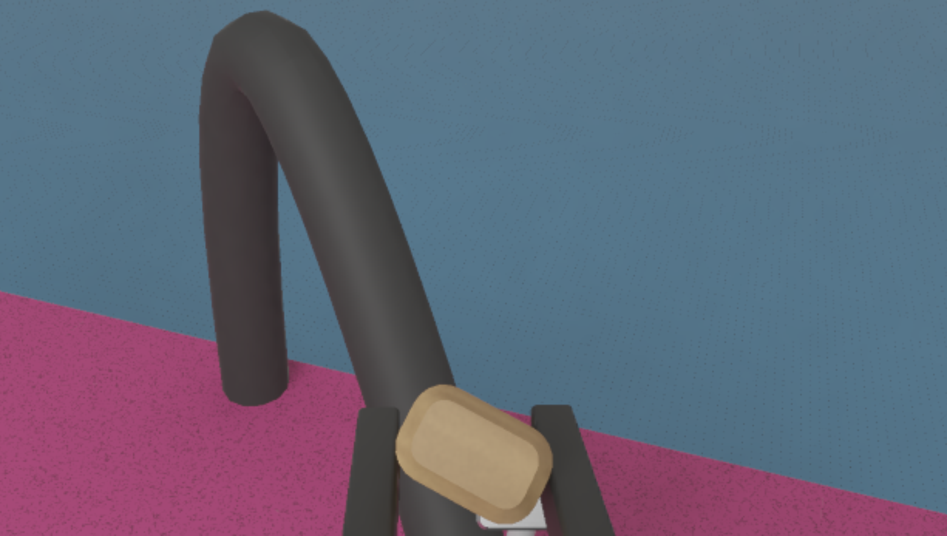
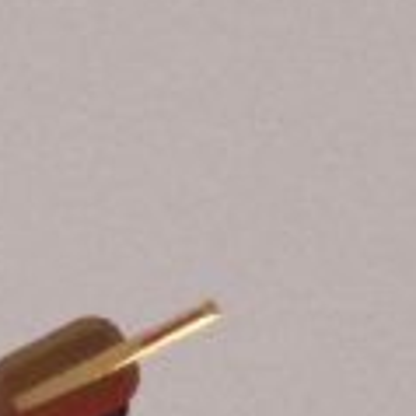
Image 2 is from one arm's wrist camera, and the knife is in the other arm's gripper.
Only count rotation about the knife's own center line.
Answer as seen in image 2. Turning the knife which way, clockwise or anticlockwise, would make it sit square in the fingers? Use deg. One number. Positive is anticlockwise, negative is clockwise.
-28.6
